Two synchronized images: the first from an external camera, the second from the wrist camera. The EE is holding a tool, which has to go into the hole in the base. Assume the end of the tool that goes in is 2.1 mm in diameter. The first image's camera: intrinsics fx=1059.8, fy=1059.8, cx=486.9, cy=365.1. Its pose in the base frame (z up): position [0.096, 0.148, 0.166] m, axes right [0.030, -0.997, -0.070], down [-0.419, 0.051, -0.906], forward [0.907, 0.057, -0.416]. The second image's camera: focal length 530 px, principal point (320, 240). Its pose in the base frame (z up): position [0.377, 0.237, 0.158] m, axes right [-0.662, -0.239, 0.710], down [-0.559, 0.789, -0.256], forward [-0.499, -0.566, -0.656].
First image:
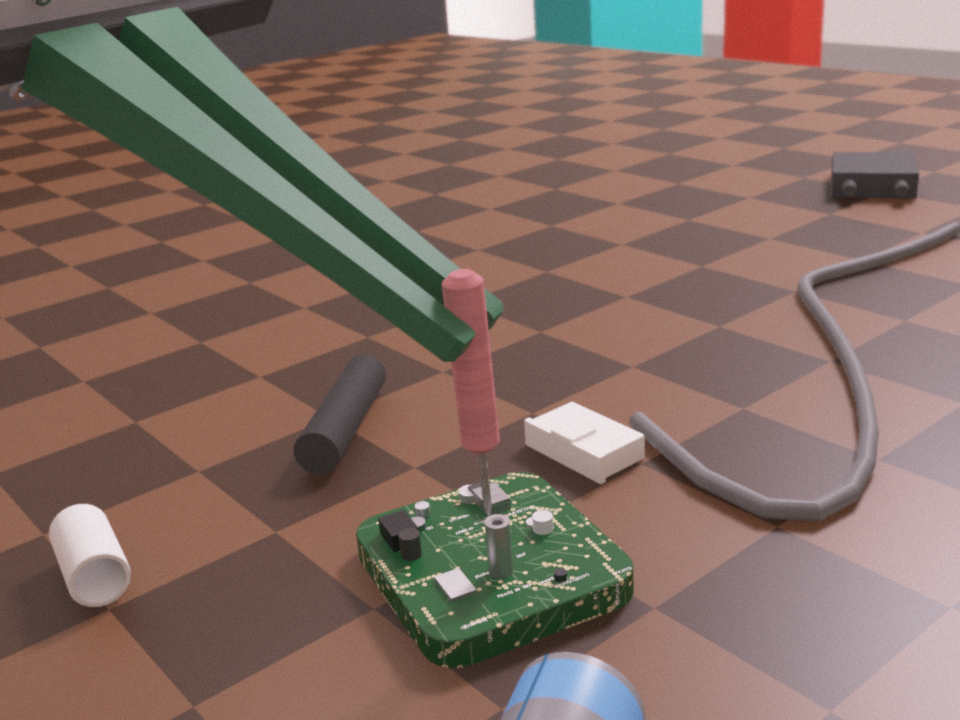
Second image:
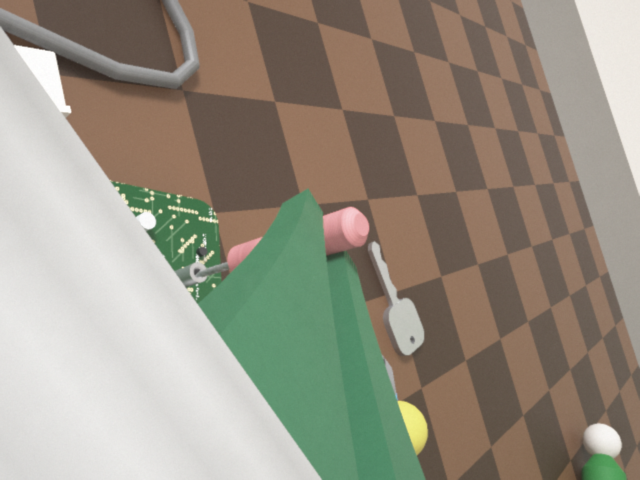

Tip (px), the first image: (488, 516)
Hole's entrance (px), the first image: (497, 521)
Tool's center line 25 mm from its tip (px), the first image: (479, 428)
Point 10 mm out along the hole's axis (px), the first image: (494, 486)
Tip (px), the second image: (195, 275)
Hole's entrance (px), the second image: (198, 272)
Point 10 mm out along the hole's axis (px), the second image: (217, 264)
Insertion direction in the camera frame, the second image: [-0.71, 0.26, 0.66]
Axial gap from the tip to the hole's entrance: 1 mm
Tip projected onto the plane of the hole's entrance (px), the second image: (194, 276)
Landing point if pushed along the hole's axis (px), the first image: (489, 519)

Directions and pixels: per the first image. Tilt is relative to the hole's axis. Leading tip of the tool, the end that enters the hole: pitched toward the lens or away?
Away

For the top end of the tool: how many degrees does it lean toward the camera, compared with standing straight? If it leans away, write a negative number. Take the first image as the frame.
+1.7°

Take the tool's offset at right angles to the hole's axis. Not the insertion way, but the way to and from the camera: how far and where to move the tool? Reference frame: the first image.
1 mm closer to the camera

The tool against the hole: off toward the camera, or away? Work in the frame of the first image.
away

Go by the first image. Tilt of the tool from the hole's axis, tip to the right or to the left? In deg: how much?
Right, 1.4°

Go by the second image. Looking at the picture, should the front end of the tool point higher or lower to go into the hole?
lower

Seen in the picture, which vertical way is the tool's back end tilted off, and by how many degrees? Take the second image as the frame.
Down, 2.2°
